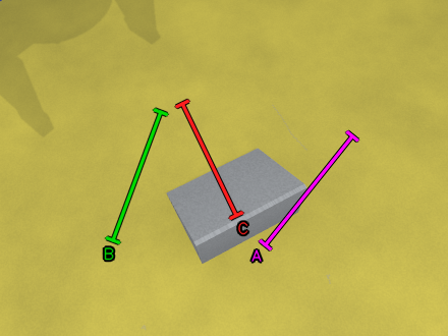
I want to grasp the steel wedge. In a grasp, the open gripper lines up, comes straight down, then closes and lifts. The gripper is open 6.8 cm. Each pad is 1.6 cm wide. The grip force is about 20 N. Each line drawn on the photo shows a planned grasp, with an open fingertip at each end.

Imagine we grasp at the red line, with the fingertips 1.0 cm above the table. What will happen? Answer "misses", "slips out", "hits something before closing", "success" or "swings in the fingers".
hits something before closing
